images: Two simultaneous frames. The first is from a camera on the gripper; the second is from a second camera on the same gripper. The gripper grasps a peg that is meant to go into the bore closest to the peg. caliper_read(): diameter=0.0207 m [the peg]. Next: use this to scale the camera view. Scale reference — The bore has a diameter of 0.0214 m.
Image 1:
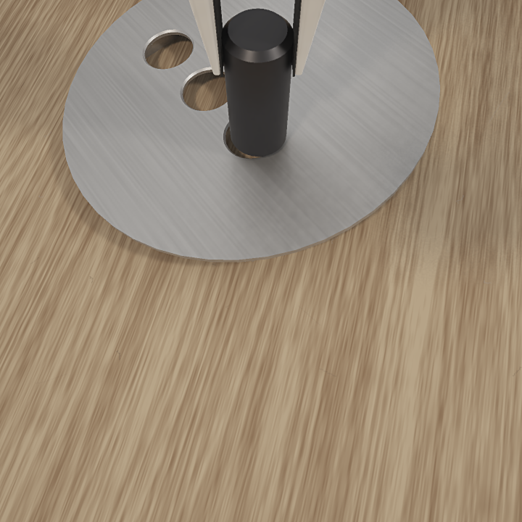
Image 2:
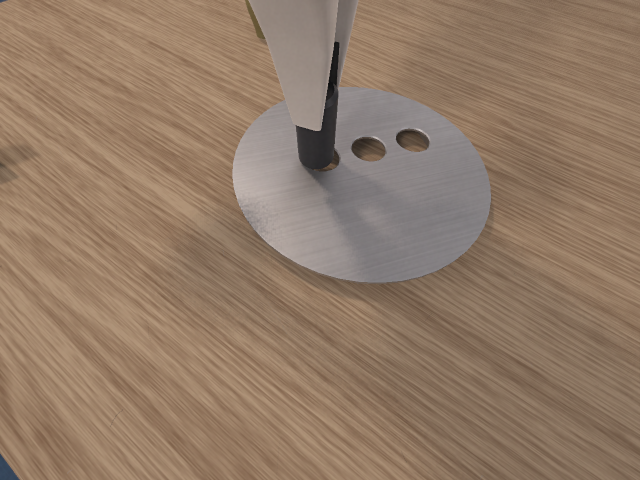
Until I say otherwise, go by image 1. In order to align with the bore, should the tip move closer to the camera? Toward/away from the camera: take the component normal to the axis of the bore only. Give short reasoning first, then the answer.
Image 1: tip at (258, 136), bore at (252, 133)
Image 2: tip at (316, 156), bore at (321, 157)
Let g be the gap along the axis, d the offset away from image 1's camera, and s the offset to the right in image 1
s ≈ 1.8 mm
In image 1 it looks -1.6 mm out along the axis: 0.64 g + 0.77 d - 0.01 s = -1.6
In image 2 it looks -3.3 mm across the axis (right is positive): 0.99 d - 0.1 s = -3.3
Solving: g = 1.3 mm, d = -3.2 mm
Answer: No
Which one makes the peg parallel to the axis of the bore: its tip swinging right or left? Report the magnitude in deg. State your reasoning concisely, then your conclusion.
Tip at (258, 136)
30 mm back along its center line: (257, 74)
If it were straight, that would be at (245, 75)
The difference has a component of 12.5 px right
At about 3.21 px/mm, that's 12.5 / 3.21 = 3.9 mm
Its rear end leans asin(3.9 / 30) = 7° that way, so its tip points left
Answer: Right, 7 deg
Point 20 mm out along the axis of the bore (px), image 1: (244, 95)
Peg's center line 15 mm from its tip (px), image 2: (316, 139)
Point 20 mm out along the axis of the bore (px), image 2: (323, 129)
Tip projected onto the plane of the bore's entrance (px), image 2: (316, 158)
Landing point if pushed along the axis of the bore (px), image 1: (258, 138)
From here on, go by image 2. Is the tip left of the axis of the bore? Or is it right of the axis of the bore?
Left
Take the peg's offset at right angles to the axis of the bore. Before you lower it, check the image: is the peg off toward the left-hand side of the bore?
Yes
